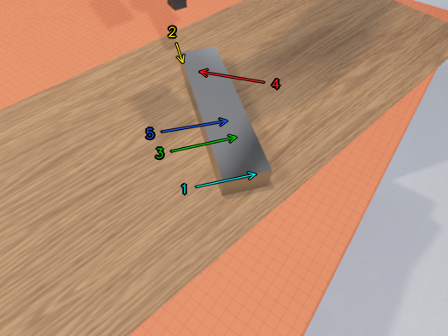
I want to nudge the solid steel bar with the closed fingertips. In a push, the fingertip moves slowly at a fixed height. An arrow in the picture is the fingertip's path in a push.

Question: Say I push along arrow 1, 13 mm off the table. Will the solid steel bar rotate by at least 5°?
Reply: Yes

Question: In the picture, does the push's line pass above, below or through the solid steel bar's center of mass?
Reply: Below it

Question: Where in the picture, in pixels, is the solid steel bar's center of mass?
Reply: (218, 110)

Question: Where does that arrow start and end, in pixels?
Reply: From (196, 186) to (255, 174)
